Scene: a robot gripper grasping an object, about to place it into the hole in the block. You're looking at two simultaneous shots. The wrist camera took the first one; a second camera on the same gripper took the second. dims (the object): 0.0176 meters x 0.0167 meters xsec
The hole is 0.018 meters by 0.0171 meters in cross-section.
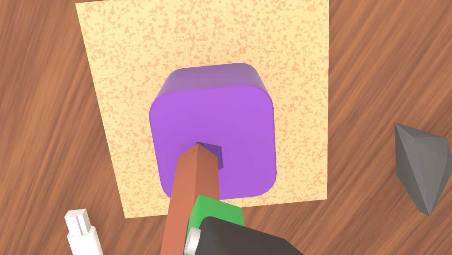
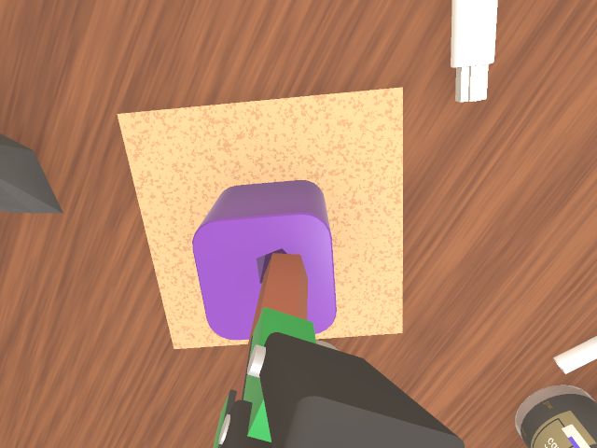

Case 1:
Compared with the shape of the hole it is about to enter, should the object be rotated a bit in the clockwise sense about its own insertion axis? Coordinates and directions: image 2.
No

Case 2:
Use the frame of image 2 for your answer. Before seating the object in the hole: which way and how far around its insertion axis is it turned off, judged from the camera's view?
clockwise 26°

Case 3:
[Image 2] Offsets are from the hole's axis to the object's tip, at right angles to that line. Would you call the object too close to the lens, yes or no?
Yes

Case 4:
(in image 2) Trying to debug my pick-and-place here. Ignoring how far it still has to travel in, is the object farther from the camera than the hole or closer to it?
Closer

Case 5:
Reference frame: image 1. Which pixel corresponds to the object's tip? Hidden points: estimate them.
(197, 161)

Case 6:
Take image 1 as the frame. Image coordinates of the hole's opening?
(205, 158)

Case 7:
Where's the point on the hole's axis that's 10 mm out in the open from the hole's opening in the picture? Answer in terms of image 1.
(205, 169)

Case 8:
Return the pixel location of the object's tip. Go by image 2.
(286, 270)

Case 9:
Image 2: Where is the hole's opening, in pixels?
(277, 269)

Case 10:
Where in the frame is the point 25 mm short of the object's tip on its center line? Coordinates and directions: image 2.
(281, 305)

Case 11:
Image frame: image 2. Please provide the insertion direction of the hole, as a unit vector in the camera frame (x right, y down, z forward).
[0.01, -0.35, 0.94]

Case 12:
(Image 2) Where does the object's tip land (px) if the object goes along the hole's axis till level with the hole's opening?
(286, 268)

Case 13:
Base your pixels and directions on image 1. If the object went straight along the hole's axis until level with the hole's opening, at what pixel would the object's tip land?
(197, 159)

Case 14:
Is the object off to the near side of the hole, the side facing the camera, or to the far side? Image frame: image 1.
far
